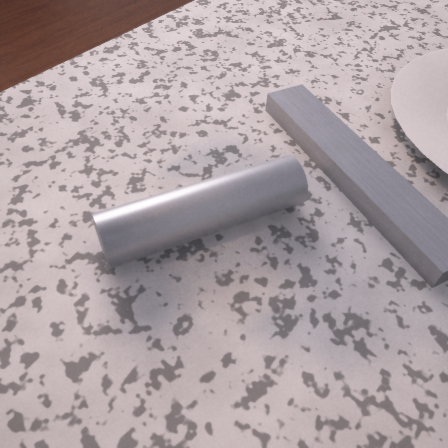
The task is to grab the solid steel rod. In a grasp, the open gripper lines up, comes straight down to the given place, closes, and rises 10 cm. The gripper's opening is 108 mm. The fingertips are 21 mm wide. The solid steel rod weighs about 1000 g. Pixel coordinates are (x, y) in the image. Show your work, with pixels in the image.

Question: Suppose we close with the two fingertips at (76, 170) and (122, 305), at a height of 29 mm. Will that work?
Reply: Way in: clear.
The fingers overlap it by 6 mm from their tips.
They meet a corner or a slope.
That's too steep for friction to hold.
Answer: No
